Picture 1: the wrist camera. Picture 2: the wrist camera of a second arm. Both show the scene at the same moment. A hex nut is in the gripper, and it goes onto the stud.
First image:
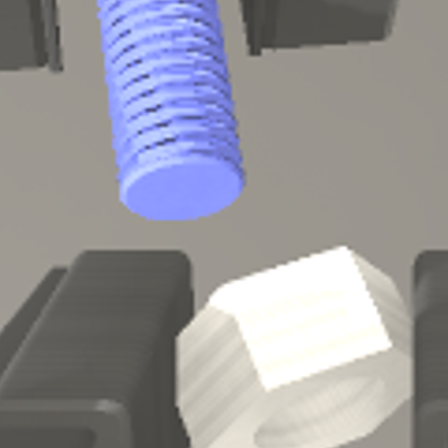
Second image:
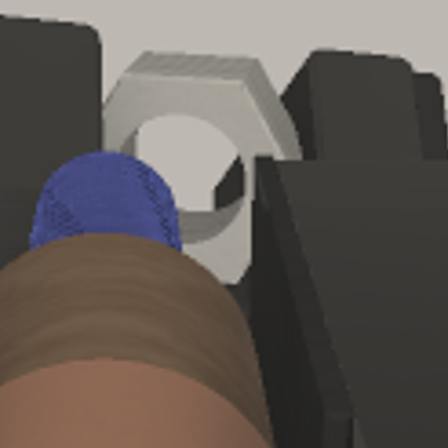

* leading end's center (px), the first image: (277, 314)
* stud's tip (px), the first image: (183, 192)
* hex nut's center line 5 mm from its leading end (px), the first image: (302, 372)
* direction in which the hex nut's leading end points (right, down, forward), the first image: [-0.40, -0.80, 0.45]
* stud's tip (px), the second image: (106, 216)
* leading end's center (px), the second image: (179, 180)
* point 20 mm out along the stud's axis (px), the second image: (106, 134)
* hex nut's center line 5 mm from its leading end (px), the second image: (190, 162)
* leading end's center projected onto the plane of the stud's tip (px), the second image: (185, 232)
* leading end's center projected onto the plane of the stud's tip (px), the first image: (255, 178)

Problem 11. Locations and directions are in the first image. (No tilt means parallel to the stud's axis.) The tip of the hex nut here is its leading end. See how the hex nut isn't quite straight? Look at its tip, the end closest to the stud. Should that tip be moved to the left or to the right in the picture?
Right

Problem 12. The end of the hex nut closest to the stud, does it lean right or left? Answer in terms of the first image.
It leans left.

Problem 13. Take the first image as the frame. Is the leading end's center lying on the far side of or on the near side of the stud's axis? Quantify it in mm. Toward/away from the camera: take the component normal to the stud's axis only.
0.6 mm to the near side
